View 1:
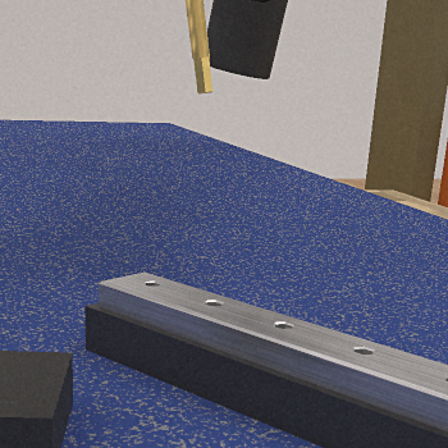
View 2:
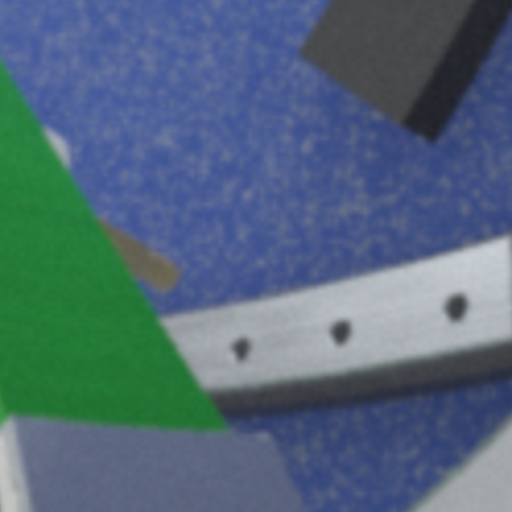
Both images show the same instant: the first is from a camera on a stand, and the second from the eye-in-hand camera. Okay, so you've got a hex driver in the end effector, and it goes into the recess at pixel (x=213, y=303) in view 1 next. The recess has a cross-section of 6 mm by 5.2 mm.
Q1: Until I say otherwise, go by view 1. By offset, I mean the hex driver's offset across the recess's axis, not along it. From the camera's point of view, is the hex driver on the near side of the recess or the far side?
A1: The far side.
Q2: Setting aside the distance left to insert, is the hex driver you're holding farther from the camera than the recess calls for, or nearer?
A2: Farther
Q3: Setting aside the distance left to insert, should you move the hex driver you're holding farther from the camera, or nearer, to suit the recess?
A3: Nearer
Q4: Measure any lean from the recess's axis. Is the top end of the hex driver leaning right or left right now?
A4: Left
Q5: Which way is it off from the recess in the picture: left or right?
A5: Left
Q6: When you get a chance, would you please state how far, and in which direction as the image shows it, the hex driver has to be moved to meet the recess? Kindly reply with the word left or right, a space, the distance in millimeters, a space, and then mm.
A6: right 6 mm
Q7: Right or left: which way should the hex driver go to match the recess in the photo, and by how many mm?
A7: Right, 6 mm
